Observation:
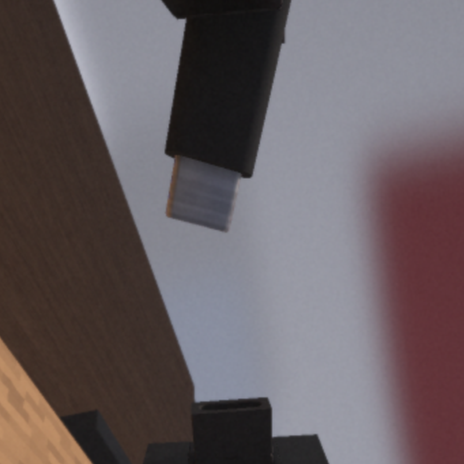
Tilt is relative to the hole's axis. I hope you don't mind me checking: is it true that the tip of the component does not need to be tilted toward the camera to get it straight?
Yes
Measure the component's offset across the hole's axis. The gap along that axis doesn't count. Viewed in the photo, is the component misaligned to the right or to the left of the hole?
Left
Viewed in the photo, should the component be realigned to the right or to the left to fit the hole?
Right
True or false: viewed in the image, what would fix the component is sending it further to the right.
True
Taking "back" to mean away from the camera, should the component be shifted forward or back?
back
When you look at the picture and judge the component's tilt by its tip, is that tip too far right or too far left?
The tip is too far left.
